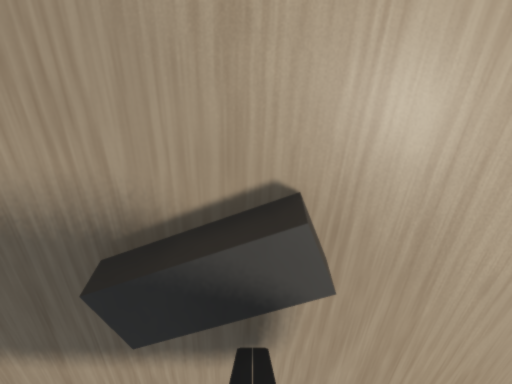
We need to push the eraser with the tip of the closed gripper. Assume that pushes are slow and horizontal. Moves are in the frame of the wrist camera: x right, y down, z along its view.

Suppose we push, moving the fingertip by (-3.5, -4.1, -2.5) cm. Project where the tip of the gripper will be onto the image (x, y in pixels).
(119, 245)

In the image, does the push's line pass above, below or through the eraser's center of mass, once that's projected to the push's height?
Below it

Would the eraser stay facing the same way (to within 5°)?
No
